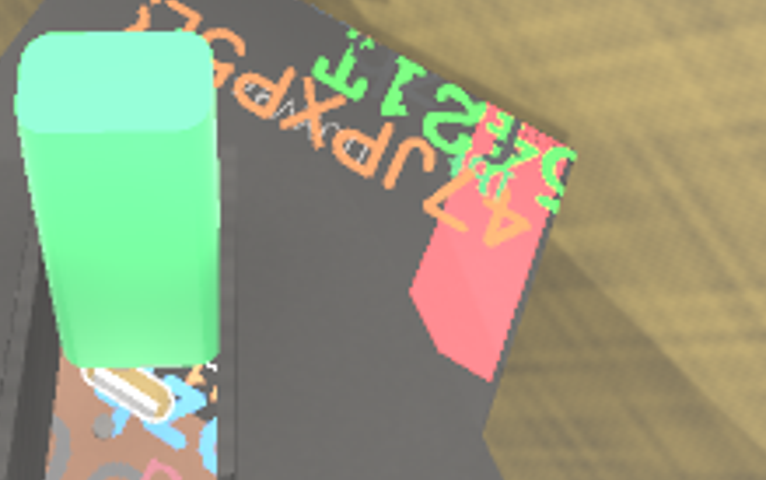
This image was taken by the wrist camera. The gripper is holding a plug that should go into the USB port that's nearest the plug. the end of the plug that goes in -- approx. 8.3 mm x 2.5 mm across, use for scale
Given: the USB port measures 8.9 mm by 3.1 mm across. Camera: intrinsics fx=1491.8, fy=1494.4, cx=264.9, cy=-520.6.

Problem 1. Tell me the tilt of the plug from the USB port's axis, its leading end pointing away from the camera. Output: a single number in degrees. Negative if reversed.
6
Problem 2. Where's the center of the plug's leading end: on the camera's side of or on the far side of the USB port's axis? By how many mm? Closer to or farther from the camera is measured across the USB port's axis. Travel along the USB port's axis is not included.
1 mm to the far side
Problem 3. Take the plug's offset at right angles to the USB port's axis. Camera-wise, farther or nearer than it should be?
Farther
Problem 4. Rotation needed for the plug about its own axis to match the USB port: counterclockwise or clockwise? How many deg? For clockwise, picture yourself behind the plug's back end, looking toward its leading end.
28° clockwise
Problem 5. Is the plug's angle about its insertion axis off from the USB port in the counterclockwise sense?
Yes.
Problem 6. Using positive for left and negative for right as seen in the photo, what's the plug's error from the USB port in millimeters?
-1 mm
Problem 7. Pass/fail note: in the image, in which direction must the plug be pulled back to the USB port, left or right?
Left
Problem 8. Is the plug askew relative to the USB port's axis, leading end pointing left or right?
right
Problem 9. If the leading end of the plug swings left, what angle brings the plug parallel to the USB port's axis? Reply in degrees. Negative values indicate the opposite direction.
10
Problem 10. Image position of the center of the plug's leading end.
(147, 354)
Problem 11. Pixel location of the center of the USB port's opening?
(127, 383)
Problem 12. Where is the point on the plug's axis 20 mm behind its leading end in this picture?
(135, 254)
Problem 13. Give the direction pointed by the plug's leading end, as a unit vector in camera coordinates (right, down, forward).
[0.00, 0.78, 0.62]
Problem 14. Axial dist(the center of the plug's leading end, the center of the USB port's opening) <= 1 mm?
no
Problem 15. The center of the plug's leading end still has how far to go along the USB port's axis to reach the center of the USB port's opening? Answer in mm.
5 mm
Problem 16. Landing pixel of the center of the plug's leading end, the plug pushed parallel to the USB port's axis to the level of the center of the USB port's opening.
(140, 379)
